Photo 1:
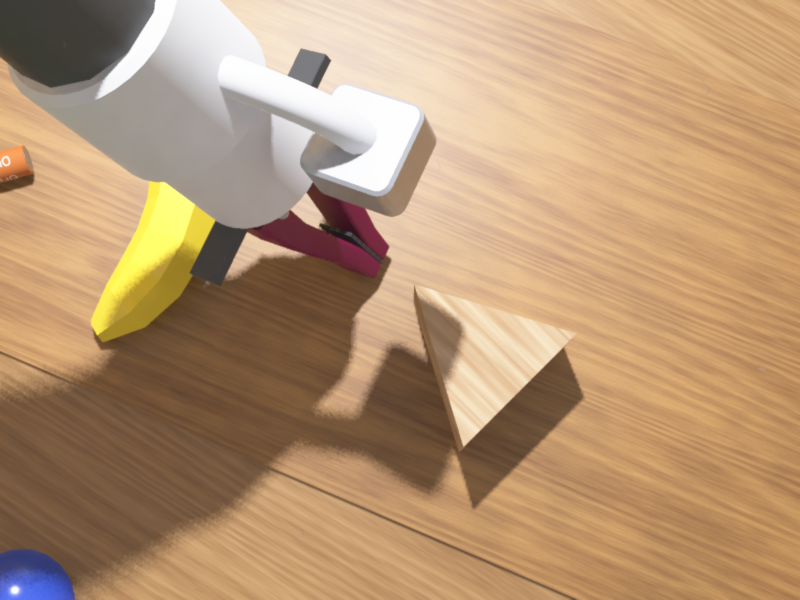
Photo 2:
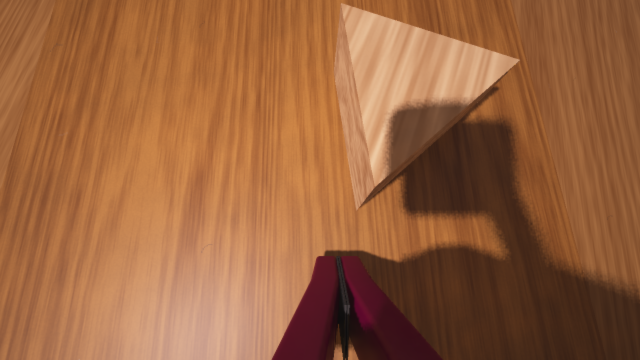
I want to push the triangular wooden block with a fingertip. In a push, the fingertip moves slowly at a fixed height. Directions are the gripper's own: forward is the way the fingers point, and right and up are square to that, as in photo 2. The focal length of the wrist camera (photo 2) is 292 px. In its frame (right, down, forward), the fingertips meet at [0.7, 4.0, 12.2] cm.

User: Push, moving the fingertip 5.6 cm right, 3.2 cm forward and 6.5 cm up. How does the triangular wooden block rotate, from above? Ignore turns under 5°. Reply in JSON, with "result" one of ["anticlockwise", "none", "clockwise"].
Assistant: {"result": "anticlockwise"}
